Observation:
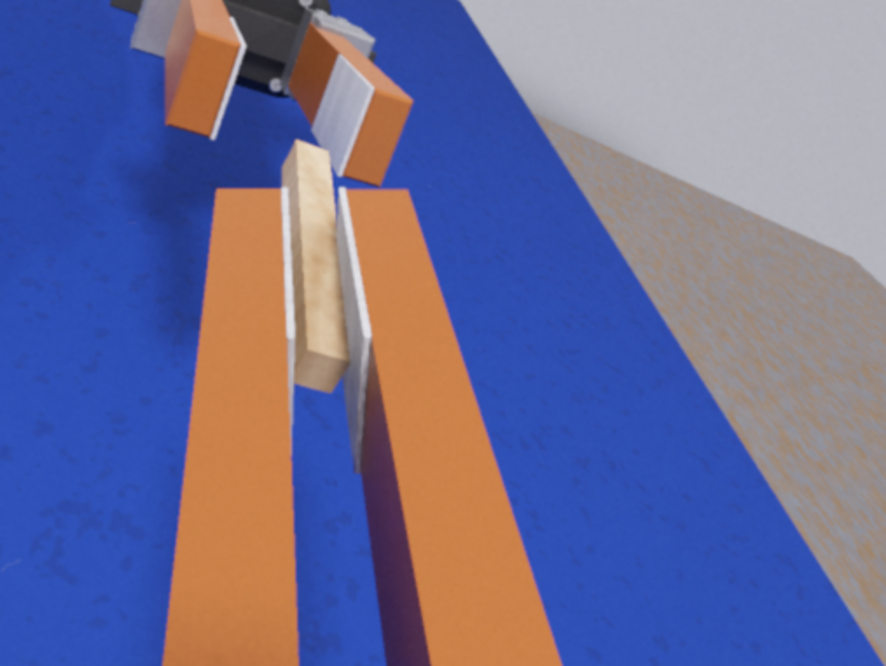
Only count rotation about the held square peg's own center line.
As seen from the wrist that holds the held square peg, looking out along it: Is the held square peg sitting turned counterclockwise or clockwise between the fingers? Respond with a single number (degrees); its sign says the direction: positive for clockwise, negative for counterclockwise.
23
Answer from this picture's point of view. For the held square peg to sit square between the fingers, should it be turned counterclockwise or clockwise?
counterclockwise
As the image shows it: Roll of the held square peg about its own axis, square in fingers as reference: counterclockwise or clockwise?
clockwise
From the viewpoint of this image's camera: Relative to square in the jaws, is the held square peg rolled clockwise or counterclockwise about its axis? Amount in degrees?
23° clockwise
